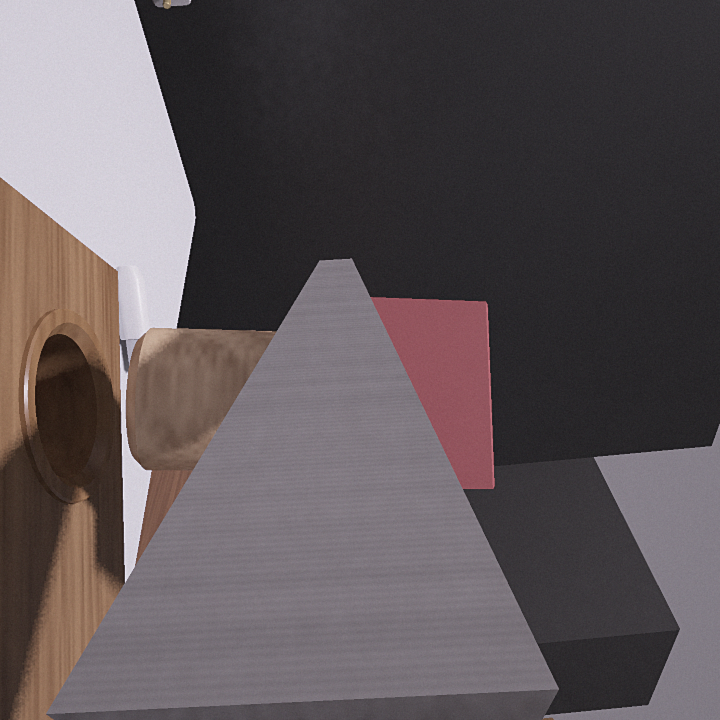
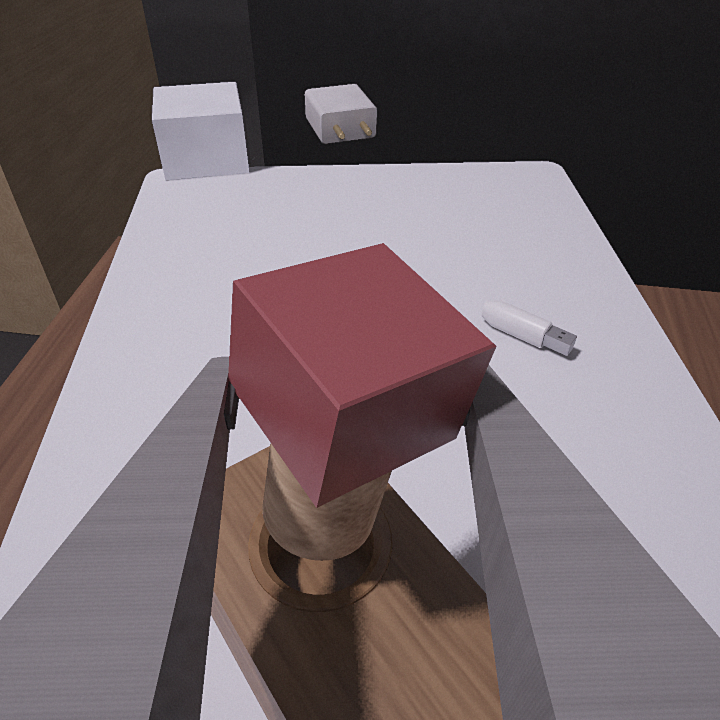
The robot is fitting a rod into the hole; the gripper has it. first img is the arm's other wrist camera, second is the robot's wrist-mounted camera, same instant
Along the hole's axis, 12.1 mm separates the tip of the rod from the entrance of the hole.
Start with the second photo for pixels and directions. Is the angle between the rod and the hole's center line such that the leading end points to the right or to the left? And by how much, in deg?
Left, 10°
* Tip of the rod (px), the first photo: (139, 398)
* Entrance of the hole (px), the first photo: (77, 404)
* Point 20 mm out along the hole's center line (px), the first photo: (181, 395)
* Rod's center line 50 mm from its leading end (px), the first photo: (395, 402)
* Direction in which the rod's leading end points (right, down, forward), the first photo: [-0.99, -0.02, -0.14]
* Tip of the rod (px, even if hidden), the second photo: (318, 513)
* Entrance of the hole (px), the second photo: (320, 539)
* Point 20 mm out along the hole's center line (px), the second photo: (317, 494)
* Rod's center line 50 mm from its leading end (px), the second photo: (351, 369)
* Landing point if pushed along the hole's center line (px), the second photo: (319, 539)
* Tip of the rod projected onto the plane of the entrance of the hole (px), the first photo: (77, 403)
